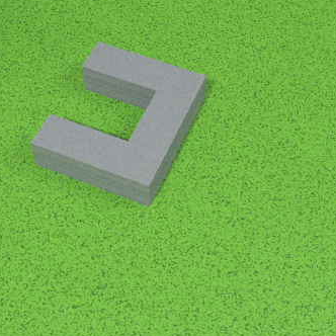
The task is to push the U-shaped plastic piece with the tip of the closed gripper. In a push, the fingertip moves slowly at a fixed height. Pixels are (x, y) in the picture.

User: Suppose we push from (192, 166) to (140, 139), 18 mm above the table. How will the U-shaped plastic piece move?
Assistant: It slides, and turns clockwise by about 15° (seen from above).

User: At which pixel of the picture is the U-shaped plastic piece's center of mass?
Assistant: (130, 122)

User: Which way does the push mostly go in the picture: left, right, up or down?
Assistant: left
